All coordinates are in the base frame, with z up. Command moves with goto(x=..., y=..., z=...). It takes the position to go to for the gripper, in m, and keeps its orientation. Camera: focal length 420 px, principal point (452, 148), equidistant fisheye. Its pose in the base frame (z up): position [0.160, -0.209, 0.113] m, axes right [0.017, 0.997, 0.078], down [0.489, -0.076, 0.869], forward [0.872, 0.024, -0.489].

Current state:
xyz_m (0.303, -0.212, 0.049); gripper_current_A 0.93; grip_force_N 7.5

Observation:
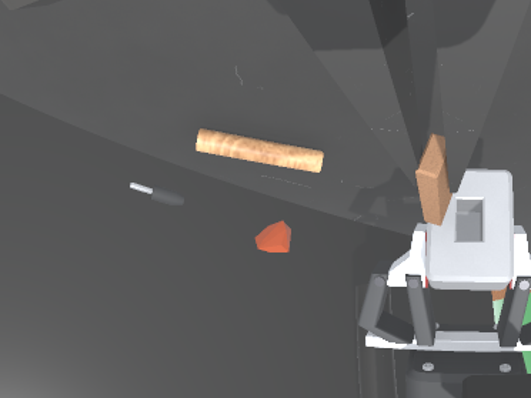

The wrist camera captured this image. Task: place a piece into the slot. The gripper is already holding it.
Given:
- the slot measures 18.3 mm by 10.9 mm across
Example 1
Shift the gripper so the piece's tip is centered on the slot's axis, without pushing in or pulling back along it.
goto(x=0.303, y=-0.200, z=0.054)
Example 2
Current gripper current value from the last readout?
0.93 A
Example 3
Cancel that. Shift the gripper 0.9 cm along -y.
goto(x=0.303, y=-0.221, z=0.049)
